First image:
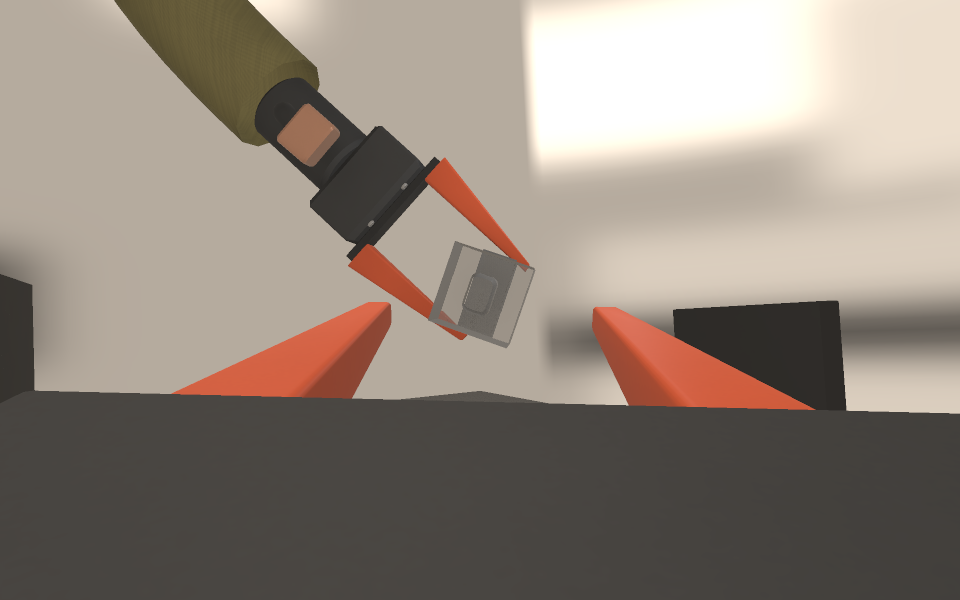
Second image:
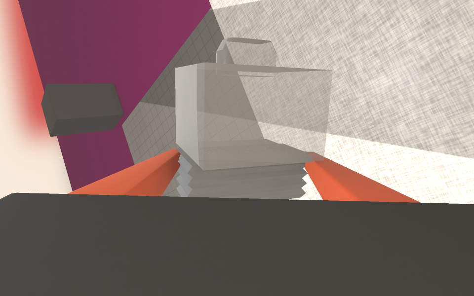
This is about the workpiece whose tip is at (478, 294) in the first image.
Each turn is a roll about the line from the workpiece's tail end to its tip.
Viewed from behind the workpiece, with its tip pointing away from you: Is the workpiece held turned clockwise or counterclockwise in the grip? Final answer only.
Clockwise
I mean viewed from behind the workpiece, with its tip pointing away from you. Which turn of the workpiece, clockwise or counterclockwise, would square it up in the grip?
Counterclockwise
